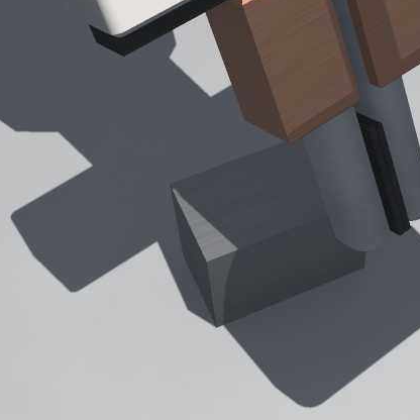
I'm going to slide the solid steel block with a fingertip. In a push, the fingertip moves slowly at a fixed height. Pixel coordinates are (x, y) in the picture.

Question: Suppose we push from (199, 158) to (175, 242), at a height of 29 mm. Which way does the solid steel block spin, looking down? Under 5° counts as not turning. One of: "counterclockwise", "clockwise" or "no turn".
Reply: counterclockwise
